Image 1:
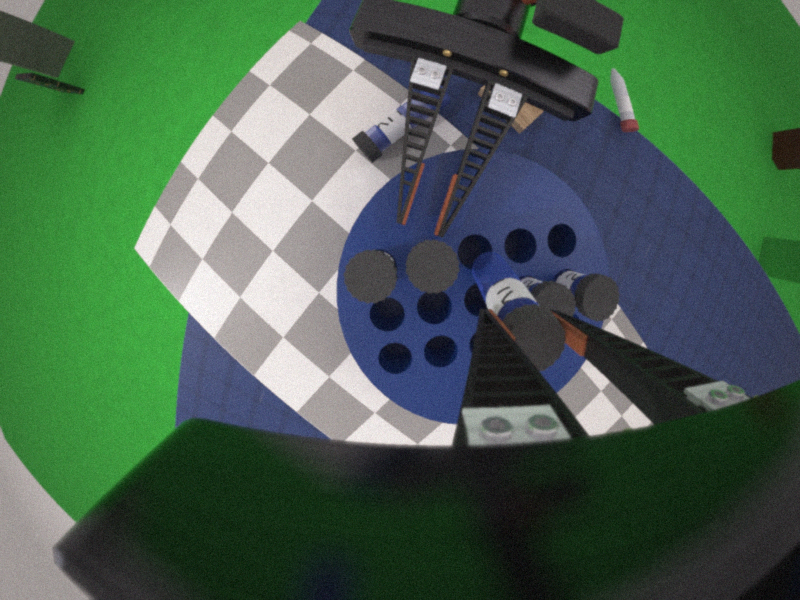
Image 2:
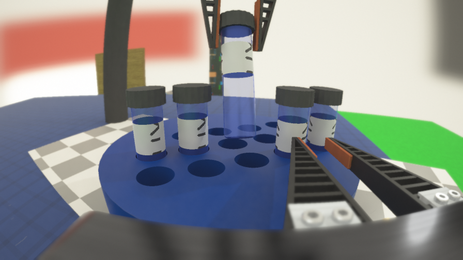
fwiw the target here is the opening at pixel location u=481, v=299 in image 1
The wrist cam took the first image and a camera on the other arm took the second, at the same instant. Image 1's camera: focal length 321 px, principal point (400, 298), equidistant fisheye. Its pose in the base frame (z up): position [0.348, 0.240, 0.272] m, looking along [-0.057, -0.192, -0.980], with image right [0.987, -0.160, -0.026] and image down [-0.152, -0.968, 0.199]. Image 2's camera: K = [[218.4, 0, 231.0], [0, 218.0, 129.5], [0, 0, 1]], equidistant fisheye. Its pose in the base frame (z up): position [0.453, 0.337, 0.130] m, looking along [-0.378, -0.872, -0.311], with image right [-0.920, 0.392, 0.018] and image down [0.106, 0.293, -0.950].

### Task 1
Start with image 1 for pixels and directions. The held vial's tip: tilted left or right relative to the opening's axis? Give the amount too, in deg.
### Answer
0 deg

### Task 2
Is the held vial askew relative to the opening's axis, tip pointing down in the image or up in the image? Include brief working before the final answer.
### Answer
Tip at (488, 268)
50 mm back along its center line: (511, 305)
If it were straight, that would be at (514, 279)
The difference has a component of 26.9 px down in the image
At about 2.11 px/mm, that's 26.9 / 2.11 = 12.7 mm
Its back end leans asin(12.7 / 50) = 15° that way, so its tip points up in the image
So: up

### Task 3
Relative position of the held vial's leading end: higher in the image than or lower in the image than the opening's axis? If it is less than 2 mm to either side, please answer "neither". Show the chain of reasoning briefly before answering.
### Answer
Tip at (488, 268), opening at (481, 299)
Gap along the axis ≈ 13.3 mm
Pushed straight in, it lands at (483, 265)
Its miss has a component of 33.8 px up in the image
Scale that way ≈ 1.51 px/mm
Offset = 33.8 / 1.51 = 22.4 mm
So: higher
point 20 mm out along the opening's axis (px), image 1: (488, 306)
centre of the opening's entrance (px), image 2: (232, 143)
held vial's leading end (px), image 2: (240, 137)
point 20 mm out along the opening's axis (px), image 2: (233, 118)
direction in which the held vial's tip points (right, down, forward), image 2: [0.04, 1.00, 0.06]
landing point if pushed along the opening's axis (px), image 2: (239, 155)

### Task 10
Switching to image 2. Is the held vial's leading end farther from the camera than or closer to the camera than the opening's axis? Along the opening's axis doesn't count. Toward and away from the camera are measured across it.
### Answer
closer

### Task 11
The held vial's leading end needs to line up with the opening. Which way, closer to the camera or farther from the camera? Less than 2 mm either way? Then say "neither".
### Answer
farther

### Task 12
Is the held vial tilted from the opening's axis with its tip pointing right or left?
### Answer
right

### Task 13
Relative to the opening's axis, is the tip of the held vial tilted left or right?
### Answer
right
